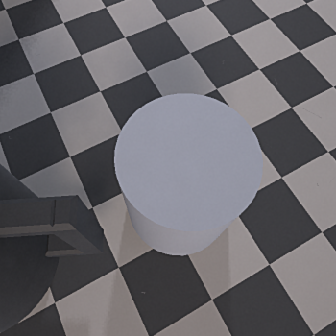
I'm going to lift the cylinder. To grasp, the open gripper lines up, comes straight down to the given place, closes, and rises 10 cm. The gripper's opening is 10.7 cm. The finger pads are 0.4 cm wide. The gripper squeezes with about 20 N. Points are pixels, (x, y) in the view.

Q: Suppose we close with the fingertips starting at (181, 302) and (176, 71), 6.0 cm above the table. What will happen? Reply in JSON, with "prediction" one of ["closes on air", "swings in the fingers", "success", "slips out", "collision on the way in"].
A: {"prediction": "success"}
